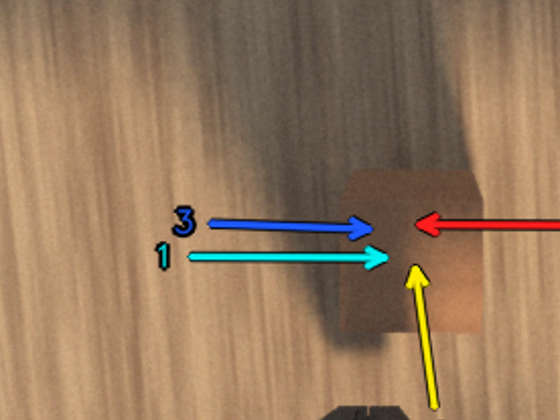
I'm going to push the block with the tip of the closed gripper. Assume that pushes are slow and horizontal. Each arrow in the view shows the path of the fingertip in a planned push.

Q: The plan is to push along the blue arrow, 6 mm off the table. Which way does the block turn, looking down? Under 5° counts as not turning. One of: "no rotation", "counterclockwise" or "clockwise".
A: no rotation

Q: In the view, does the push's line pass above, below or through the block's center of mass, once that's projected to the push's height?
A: Through it

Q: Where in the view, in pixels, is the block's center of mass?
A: (412, 244)

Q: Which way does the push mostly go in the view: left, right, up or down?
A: right
